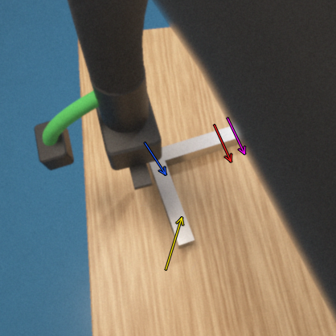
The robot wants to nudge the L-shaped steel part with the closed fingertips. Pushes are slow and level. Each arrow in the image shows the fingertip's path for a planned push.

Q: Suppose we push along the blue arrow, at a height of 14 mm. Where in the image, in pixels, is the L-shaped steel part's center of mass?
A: [191, 168]

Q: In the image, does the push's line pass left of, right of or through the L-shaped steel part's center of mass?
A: Left of it

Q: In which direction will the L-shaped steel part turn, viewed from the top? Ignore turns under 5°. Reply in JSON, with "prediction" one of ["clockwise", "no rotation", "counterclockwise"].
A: {"prediction": "counterclockwise"}
